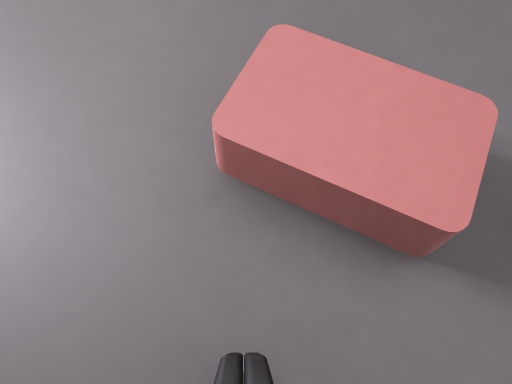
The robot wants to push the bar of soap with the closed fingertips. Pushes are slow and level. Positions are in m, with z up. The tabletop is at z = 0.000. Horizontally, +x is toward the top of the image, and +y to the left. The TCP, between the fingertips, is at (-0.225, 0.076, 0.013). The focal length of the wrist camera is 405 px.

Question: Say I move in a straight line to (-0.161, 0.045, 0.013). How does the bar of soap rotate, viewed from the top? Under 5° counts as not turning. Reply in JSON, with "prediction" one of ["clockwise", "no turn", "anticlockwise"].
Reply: {"prediction": "no turn"}

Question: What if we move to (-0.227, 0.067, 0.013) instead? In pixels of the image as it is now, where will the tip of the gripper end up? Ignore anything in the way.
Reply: (272, 369)
